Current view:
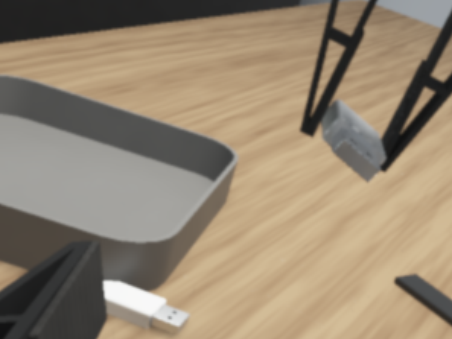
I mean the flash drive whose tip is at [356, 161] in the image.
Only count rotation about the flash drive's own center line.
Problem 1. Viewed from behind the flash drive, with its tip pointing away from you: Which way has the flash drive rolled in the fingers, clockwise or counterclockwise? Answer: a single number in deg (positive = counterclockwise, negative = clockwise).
+16
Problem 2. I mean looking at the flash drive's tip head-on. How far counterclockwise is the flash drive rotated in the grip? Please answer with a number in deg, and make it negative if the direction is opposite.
-16
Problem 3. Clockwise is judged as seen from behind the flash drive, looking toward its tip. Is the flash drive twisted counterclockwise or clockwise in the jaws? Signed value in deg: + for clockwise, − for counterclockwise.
-16
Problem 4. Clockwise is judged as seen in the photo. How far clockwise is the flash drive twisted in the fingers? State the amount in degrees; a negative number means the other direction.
+16
